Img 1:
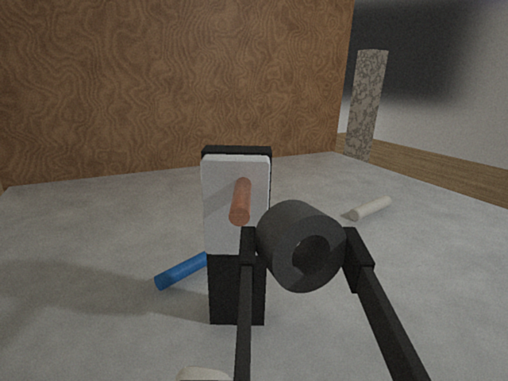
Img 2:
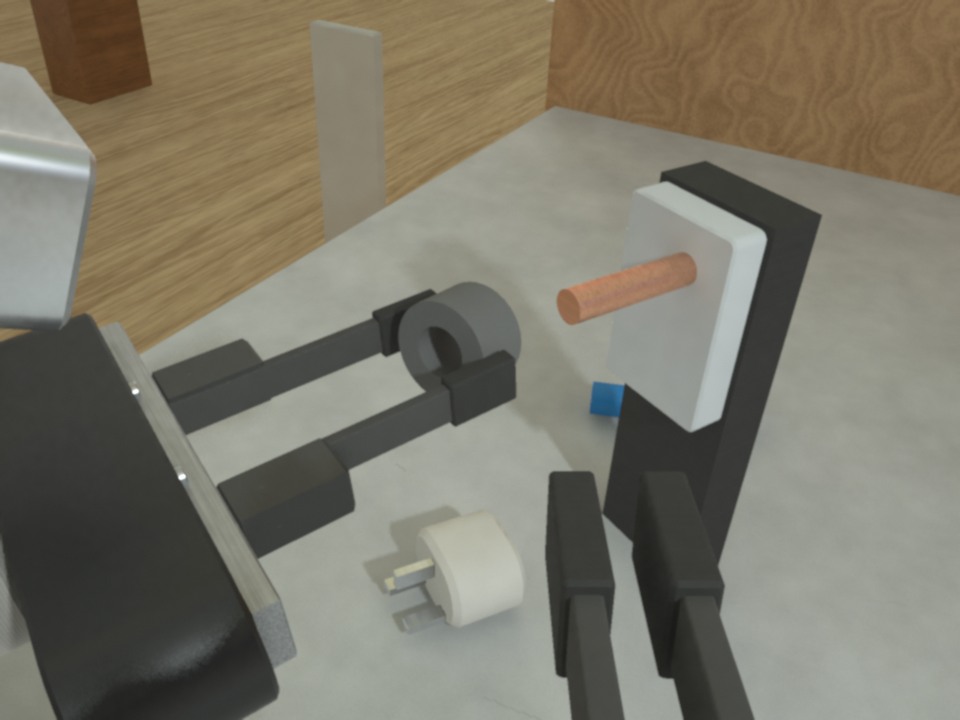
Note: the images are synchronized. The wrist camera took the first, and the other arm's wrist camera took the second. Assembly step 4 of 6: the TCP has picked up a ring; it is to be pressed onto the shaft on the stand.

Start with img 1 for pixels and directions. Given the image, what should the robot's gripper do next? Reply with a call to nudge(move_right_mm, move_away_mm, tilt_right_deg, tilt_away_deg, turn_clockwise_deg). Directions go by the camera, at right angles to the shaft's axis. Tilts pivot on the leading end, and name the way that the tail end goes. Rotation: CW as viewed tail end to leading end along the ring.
nudge(-22.0, 18.2, -20, 6, 0)
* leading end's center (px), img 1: (287, 234)
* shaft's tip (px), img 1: (239, 217)
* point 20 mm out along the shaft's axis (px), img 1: (236, 235)
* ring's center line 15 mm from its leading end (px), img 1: (308, 252)
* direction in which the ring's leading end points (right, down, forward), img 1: [-0.34, -0.26, 0.91]
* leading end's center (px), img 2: (479, 330)
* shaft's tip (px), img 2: (568, 307)
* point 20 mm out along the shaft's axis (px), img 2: (518, 323)
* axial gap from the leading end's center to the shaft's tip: 49.8 mm
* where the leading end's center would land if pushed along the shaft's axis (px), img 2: (619, 285)
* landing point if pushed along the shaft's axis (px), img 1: (278, 186)
